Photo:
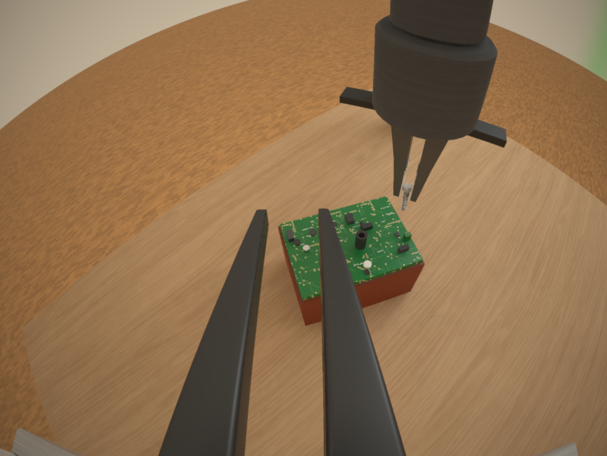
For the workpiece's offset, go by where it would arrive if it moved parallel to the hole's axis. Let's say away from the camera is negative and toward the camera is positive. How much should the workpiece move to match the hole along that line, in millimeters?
+27.0 mm
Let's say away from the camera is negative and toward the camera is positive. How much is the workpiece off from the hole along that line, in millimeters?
-27.0 mm
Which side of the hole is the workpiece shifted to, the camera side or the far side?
The far side, 27.0 mm.
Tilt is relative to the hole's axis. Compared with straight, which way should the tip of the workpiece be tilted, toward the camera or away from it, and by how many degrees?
Away from the camera, 7°
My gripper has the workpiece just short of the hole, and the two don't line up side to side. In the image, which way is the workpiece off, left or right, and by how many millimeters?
Right, 31.2 mm
